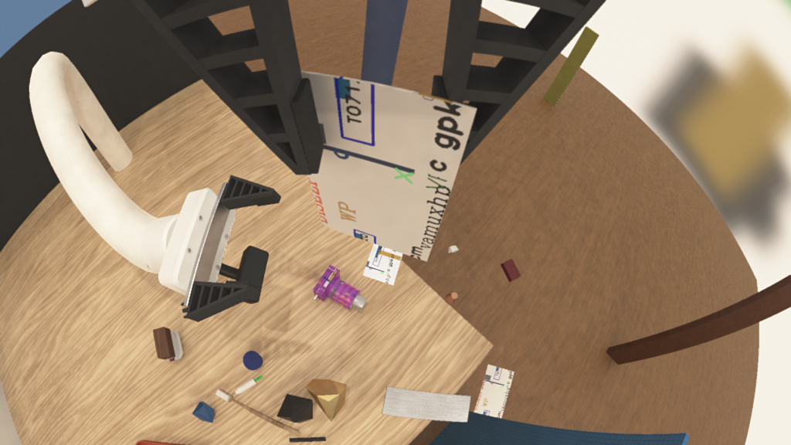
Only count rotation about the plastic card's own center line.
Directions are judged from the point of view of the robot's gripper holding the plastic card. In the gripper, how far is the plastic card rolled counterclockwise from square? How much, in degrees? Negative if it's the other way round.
-20

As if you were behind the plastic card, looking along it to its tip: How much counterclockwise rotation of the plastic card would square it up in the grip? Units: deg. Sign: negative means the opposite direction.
20

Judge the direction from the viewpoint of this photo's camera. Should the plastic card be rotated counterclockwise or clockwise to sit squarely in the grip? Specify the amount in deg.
20° counterclockwise

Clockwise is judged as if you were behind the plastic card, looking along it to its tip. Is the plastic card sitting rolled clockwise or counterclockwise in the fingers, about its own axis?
clockwise

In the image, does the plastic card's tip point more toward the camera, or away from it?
away
